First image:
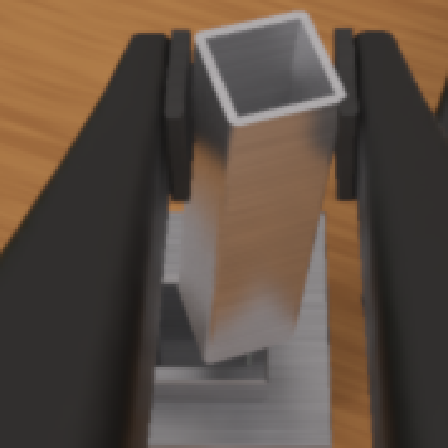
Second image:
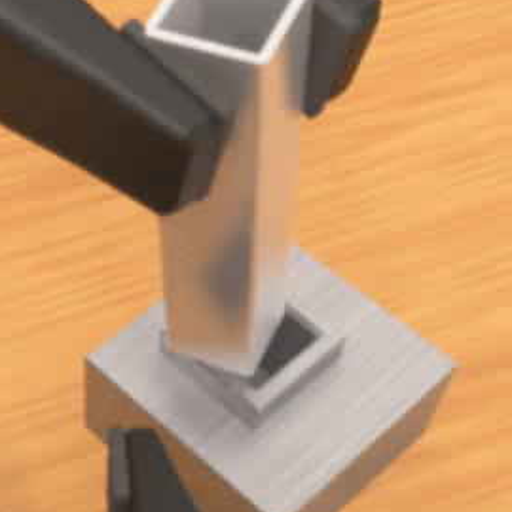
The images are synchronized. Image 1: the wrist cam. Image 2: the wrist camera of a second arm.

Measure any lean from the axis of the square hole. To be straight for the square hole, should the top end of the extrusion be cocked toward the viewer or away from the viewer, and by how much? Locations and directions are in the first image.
Away from the viewer, 3°
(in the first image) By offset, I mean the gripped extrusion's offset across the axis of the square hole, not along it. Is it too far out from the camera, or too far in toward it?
Too far in toward the camera, 2.0 mm.
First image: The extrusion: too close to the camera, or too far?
Too close
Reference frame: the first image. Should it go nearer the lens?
No
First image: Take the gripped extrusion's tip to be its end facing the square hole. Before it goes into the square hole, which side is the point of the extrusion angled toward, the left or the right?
It's angled toward the left.
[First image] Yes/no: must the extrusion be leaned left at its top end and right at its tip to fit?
yes
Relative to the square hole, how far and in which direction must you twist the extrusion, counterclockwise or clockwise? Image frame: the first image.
Twist it 20° clockwise.
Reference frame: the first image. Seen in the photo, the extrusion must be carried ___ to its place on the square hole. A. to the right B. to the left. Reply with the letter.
B
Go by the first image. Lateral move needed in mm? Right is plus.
-5.8 mm
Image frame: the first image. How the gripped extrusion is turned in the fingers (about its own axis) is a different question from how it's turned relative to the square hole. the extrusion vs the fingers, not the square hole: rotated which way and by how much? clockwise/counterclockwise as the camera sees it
counterclockwise, 20°
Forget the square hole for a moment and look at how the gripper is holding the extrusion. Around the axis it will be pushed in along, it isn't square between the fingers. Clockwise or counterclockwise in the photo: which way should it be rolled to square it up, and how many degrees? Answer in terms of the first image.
clockwise, 20 degrees
